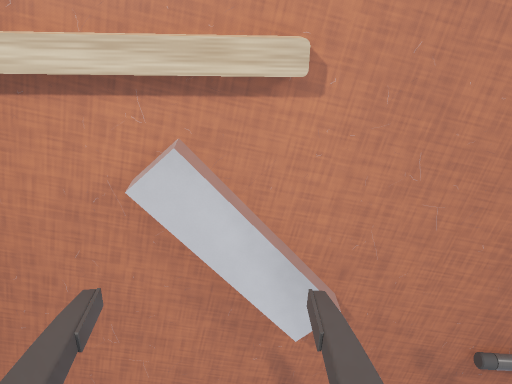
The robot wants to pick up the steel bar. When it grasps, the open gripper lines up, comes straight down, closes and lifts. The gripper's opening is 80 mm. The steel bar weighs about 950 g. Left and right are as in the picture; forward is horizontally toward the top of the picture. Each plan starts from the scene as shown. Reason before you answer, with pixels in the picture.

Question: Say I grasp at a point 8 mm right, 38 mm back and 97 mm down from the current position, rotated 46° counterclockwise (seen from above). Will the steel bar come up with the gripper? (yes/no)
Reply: Open fingertips: [190, 279] and [276, 206]
Their height above the table: 7 mm
Way in: clear.
The fingers overlap it by 12 mm from their tips.
Width at the pads: 40 mm
Once gripped, the pads press on it head-on.
Weight: about 950 g
Center of mass: [242, 249], 7 mm horizontally from the middle of where it's gripped
The pads can hold that.
Answer: yes

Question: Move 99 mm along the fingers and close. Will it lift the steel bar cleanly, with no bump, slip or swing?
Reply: Open fingertips: [152, 190] and [281, 192]
Their height above the table: 5 mm
Way in: a finger hits the steel bar at [148, 206].
Answer: No
